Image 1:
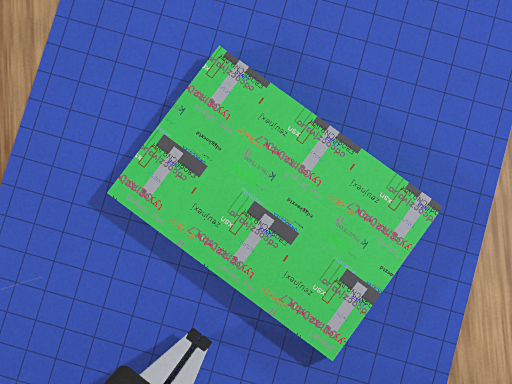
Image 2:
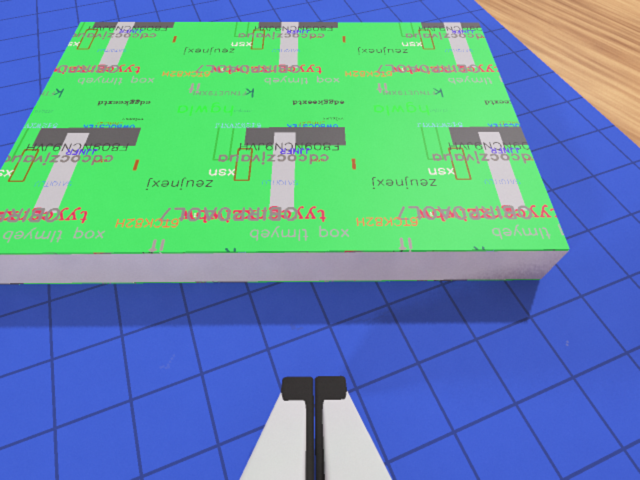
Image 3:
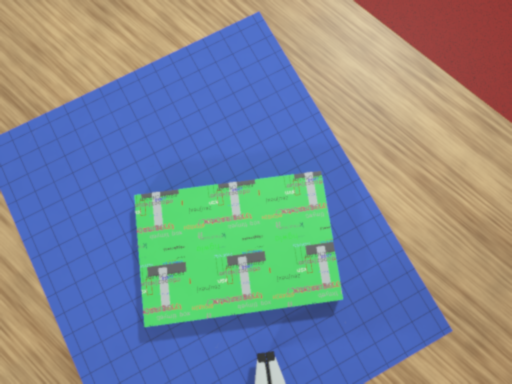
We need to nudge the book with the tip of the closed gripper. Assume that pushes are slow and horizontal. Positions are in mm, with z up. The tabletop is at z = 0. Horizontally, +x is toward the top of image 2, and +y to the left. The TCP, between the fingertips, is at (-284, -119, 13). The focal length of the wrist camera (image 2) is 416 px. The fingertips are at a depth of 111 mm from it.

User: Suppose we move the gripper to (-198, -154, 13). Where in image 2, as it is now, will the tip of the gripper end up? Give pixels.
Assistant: (408, 164)

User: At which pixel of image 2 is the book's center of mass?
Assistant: (277, 132)

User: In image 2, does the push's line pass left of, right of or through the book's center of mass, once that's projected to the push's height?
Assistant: Right of it

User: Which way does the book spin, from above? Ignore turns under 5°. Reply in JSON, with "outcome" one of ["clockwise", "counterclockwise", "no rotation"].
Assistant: {"outcome": "counterclockwise"}

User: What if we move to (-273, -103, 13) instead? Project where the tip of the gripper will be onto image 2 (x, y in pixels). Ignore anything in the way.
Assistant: (256, 362)

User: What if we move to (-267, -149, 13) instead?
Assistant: (418, 341)

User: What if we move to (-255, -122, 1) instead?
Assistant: (323, 318)

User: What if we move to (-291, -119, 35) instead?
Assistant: (313, 415)

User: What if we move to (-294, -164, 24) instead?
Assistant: (506, 437)
